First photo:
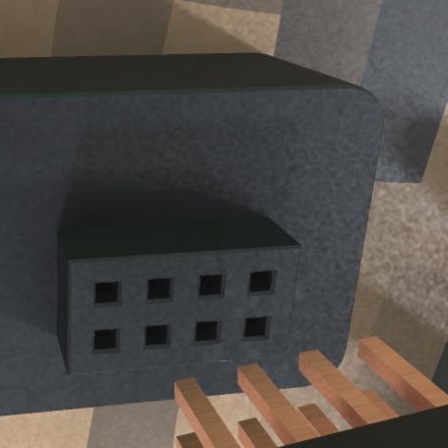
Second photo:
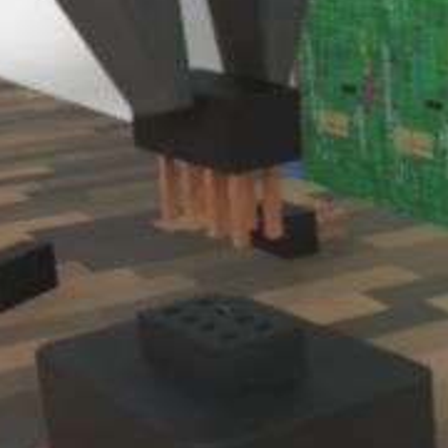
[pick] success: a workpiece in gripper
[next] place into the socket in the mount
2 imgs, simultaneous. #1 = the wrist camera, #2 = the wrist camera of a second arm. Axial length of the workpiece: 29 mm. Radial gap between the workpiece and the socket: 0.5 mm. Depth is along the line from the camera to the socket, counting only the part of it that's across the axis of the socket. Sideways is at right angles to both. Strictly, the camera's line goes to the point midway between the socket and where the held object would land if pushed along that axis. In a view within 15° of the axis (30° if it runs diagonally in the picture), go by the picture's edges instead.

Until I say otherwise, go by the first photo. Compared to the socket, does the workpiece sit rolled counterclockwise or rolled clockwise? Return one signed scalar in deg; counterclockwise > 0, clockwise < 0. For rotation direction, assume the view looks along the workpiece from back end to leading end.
5

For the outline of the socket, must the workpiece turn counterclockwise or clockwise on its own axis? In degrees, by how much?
Clockwise, 5 degrees

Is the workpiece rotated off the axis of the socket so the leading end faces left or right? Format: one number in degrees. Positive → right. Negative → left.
-3

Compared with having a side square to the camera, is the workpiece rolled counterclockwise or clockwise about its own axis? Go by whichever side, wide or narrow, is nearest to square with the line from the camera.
Clockwise
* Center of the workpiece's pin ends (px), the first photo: (277, 393)
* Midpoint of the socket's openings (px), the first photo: (184, 312)
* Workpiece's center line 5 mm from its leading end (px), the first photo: (300, 421)
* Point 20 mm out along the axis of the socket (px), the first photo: (239, 399)
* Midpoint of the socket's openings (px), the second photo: (217, 318)
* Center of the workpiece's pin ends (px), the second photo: (221, 227)
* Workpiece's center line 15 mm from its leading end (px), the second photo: (216, 155)
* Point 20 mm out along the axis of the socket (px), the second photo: (207, 225)
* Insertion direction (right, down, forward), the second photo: [0.06, 0.95, 0.29]
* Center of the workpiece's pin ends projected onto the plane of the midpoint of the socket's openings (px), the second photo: (230, 322)
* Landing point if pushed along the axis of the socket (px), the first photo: (214, 307)
